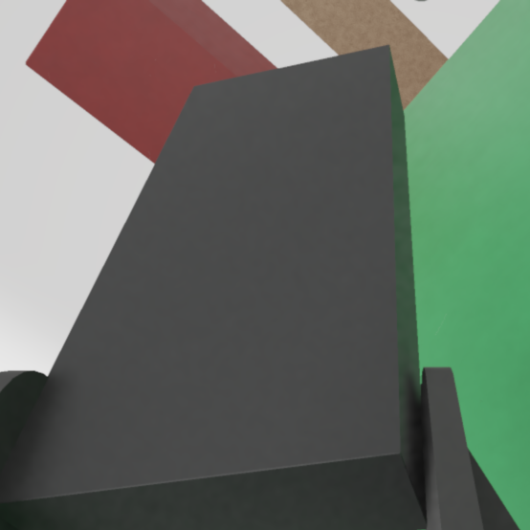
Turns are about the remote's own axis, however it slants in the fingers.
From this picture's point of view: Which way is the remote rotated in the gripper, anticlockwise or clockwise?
Anticlockwise

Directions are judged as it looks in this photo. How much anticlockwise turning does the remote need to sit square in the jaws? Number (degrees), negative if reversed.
-12

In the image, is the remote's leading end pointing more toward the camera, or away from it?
Away

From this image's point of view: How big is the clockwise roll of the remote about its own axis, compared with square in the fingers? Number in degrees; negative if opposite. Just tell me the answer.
-12
